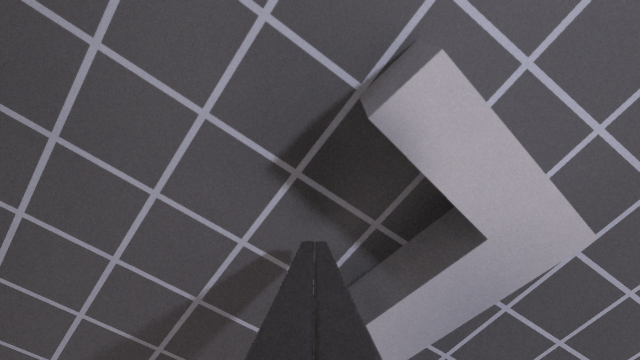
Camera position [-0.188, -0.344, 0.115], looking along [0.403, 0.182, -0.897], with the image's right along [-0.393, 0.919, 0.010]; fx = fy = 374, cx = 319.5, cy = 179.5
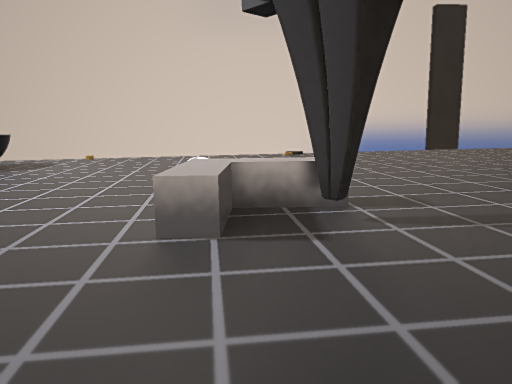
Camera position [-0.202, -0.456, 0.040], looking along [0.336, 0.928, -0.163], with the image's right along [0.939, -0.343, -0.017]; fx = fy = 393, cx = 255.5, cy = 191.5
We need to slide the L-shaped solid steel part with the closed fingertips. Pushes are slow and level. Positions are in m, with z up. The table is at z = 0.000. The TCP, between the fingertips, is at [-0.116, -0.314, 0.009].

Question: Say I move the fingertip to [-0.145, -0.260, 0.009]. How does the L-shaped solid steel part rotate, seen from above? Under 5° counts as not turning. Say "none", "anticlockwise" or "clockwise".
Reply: anticlockwise
